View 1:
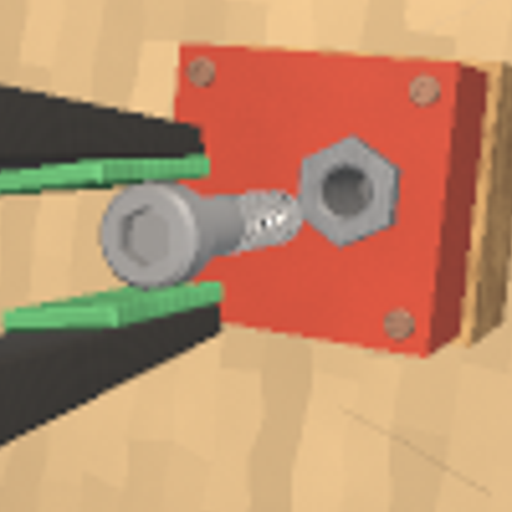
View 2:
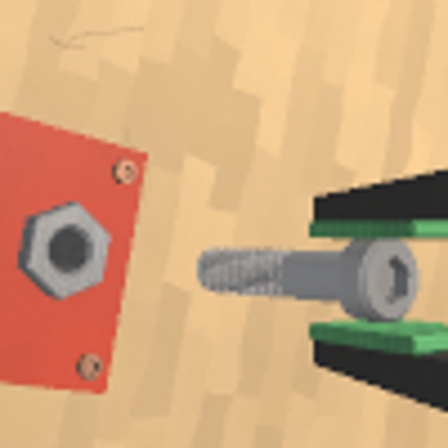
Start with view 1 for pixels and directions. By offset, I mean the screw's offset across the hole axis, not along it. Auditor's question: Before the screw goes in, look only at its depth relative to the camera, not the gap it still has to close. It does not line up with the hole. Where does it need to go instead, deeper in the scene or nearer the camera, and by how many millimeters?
Deeper in the scene, 4 mm
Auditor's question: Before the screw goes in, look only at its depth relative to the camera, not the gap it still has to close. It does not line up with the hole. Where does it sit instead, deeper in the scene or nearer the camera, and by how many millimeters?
Nearer the camera, 4 mm
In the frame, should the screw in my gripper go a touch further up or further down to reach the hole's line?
up
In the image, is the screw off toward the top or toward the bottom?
Bottom
